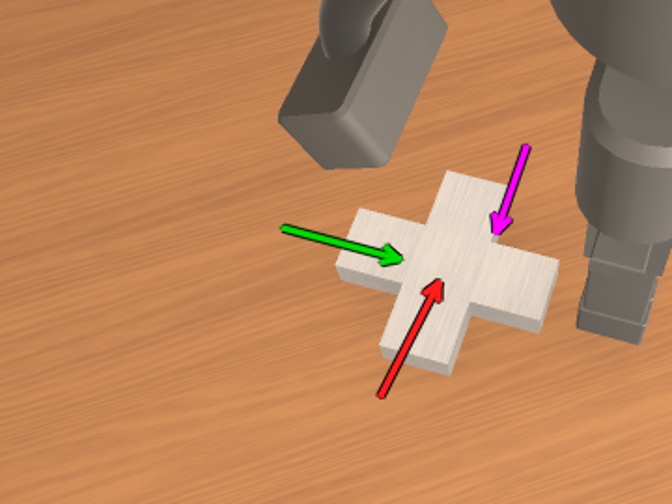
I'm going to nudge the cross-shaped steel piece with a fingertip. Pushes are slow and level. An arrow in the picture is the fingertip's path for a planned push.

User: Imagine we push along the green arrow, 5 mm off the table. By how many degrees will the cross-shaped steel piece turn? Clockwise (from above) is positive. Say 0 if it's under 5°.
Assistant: 0
